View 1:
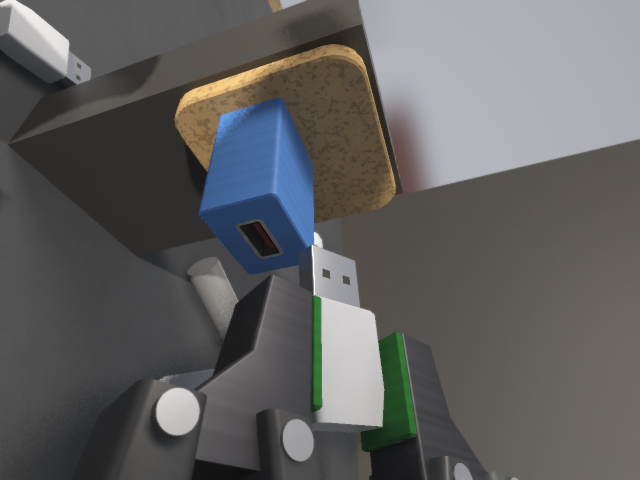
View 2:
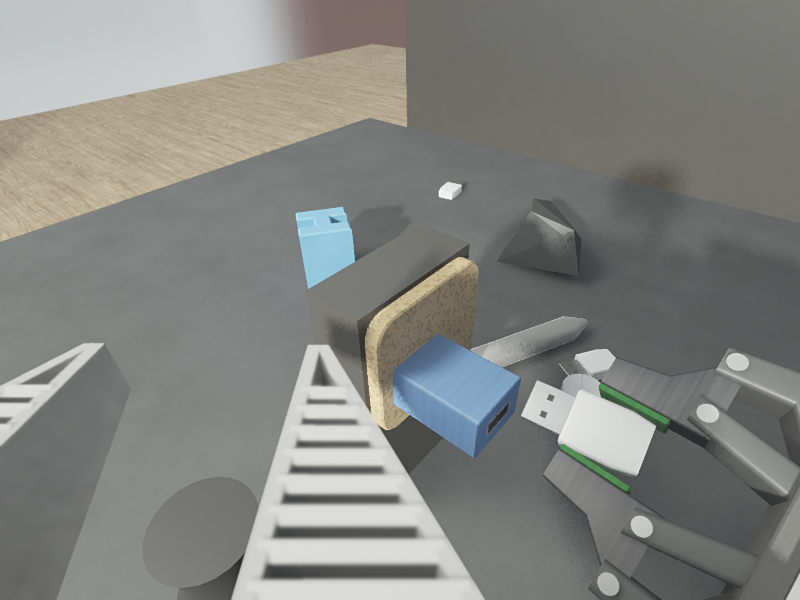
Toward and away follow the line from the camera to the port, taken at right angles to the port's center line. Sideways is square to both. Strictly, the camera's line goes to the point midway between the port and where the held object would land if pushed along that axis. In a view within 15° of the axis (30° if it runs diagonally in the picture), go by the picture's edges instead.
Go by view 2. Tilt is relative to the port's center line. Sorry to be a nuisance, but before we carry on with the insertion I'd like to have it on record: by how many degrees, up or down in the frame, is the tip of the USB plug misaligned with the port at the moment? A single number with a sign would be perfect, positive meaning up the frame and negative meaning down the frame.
-4.9°
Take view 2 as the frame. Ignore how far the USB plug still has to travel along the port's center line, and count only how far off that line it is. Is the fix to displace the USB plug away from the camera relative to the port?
Yes
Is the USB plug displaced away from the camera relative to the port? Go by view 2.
No
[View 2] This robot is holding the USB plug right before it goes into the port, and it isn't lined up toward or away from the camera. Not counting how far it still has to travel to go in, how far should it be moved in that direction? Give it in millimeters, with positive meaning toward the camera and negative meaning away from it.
-12.6 mm
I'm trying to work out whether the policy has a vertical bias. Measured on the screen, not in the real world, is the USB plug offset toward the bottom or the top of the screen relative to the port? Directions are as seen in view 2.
Top
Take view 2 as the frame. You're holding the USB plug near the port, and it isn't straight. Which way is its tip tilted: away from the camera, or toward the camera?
toward
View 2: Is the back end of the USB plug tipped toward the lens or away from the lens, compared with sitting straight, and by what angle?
Away from the lens, 4.4°
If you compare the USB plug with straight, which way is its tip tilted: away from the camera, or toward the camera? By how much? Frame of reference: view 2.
Toward the camera, 4.4 degrees
